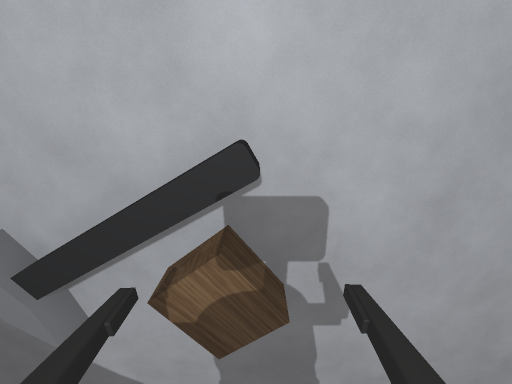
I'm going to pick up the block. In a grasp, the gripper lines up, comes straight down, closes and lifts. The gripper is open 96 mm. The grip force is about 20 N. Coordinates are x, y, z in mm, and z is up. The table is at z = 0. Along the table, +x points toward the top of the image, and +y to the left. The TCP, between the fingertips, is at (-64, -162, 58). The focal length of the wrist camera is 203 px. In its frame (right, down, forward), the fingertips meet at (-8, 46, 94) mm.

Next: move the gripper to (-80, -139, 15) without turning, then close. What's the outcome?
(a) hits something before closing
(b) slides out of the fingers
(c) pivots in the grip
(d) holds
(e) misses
b

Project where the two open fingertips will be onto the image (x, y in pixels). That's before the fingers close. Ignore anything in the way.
(144, 259) and (282, 257)

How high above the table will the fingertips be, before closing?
15 mm
